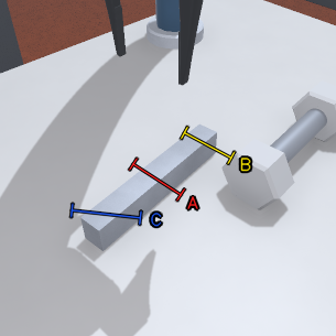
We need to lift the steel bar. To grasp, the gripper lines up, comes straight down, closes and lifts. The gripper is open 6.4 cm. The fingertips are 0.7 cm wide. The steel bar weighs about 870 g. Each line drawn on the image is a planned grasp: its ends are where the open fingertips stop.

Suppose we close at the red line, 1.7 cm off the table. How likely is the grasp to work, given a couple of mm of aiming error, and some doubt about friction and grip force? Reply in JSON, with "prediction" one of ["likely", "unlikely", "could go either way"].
{"prediction": "likely"}
